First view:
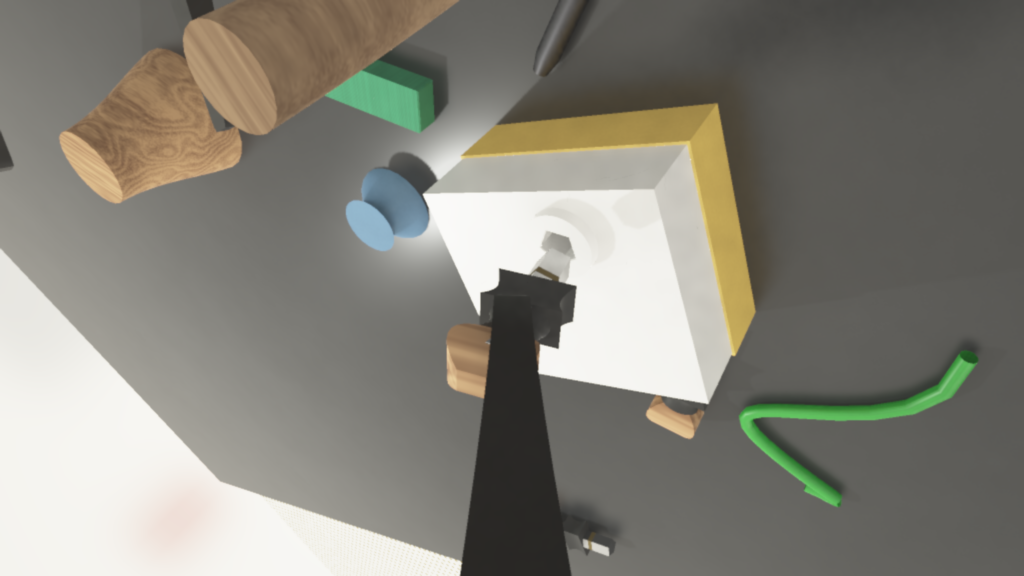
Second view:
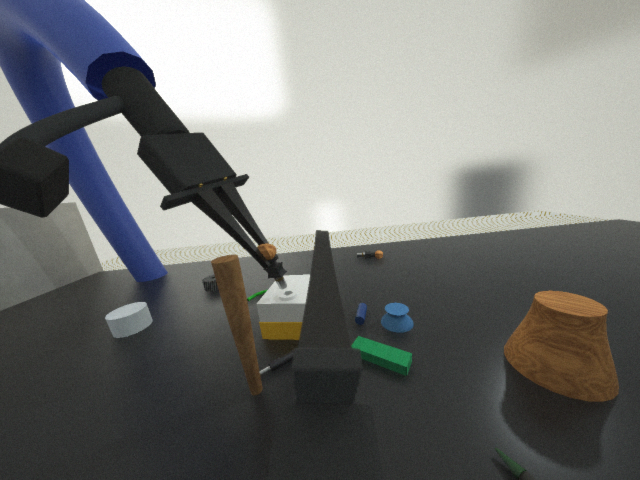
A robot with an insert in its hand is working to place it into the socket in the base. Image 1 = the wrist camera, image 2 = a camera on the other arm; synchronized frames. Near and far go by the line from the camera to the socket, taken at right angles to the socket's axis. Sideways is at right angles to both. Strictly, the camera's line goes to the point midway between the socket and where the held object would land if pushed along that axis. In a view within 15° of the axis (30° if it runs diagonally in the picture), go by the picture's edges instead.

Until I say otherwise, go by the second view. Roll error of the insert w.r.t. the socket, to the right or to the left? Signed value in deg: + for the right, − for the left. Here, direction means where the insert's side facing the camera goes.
-19

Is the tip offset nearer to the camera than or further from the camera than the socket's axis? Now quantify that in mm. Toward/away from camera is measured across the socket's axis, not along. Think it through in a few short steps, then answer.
The second view: tip at (283, 287), socket at (287, 292)
The first view: tip at (555, 263), socket at (557, 247)
Let g be the gap along the axis, d the offset away from the second view's camera, and s the offset to the right in the second view
s ≈ -3.7 mm
In the second view it looks 8.0 mm out along the axis: 0.9 g + 0.44 d = 8.0
In the first view it looks 2.7 mm across the axis (right is positive): 0.94 d - 0.34 s = 2.7
Solving: g = 8.1 mm, d = 1.5 mm
Final answer: Further, 1.5 mm

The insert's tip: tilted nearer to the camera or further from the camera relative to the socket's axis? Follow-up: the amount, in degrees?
Further, 2°

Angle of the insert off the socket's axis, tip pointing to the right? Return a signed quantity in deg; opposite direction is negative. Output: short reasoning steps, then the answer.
Tip at (283, 287)
50 mm back along its center line: (266, 253)
If it were straight, that would be at (277, 249)
The difference has a component of 11.4 px to the left
At about 0.85 px/mm, that's 11.4 / 0.85 = 13.4 mm
Its rear end leans asin(13.4 / 50) = 16° that way, so its tip points to the right
Final answer: 16
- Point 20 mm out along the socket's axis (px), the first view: (526, 285)
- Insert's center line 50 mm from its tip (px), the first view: (496, 357)
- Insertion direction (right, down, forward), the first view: [0.51, -0.61, 0.60]
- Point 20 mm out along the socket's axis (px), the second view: (285, 278)
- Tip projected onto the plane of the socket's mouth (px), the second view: (284, 293)
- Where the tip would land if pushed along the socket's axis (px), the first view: (568, 248)

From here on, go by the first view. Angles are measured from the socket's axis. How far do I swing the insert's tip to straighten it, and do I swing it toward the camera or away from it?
15°, toward the camera

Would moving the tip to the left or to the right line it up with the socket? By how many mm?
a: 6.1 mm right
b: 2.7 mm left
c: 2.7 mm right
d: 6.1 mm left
b
